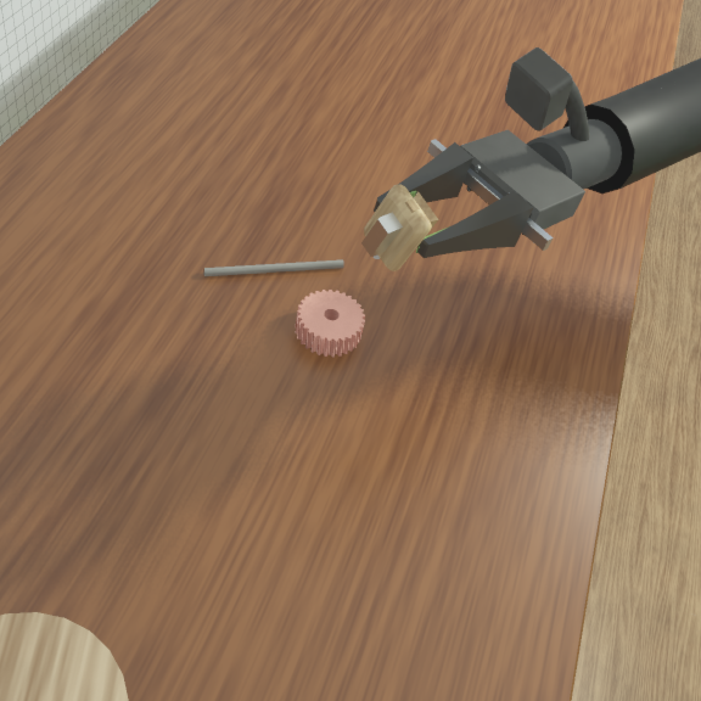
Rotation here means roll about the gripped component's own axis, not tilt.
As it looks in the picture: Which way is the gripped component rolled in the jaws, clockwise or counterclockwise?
Clockwise
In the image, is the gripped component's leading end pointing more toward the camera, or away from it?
Toward
